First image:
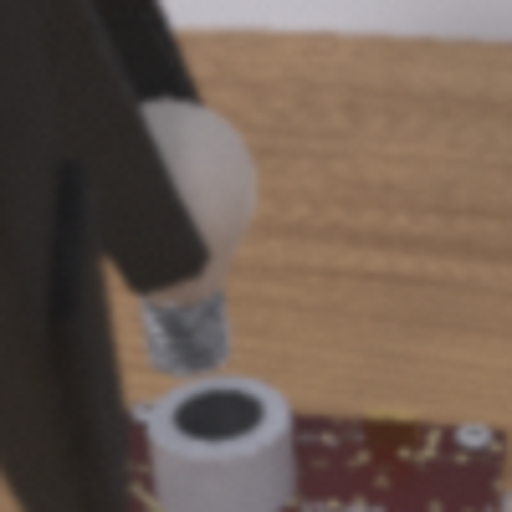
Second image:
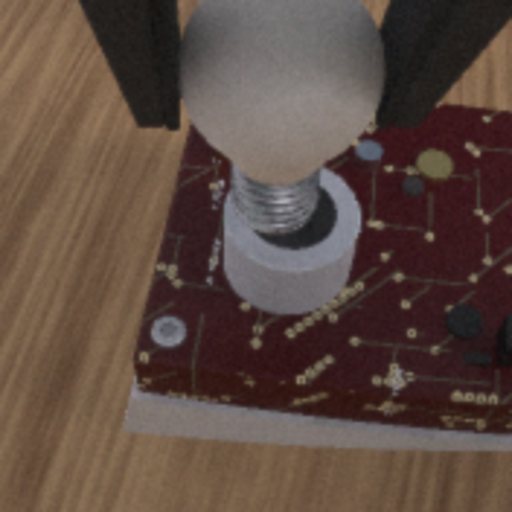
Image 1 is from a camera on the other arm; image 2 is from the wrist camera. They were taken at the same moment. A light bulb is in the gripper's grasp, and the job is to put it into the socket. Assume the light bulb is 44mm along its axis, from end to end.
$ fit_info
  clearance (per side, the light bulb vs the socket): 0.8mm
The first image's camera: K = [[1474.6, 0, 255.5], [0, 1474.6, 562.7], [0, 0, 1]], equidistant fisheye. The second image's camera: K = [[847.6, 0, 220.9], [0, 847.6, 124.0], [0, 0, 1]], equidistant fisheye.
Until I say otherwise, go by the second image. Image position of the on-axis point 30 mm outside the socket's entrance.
x=305, y=90

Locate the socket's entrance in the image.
x=292, y=212

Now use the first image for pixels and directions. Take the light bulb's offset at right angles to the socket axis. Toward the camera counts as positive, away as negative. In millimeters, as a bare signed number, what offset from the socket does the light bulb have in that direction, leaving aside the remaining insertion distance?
-4.3

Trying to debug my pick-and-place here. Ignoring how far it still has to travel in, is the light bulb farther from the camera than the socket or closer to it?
Farther

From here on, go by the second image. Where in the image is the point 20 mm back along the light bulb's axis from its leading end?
x=278, y=119

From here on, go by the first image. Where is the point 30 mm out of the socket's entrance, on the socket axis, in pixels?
x=203, y=256

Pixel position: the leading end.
x=190, y=357

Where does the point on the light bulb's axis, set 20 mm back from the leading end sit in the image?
x=175, y=250

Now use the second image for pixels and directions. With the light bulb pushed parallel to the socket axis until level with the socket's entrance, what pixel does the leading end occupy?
x=271, y=232

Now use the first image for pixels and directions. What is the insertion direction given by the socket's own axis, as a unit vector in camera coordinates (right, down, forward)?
[0.07, 0.76, 0.65]

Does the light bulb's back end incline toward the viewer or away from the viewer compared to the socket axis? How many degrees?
Away, 1°

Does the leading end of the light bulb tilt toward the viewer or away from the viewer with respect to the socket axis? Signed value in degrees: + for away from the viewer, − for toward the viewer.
-1

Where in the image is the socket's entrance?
x=218, y=414

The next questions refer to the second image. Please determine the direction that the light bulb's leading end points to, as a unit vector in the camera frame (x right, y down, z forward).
[0.02, 0.64, 0.76]

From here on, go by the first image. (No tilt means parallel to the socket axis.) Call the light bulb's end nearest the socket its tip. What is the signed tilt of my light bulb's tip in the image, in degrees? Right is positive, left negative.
2°

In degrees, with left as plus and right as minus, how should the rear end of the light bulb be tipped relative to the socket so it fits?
-2°

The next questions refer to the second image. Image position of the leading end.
x=274, y=200

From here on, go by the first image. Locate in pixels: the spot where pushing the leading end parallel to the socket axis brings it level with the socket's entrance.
x=195, y=402
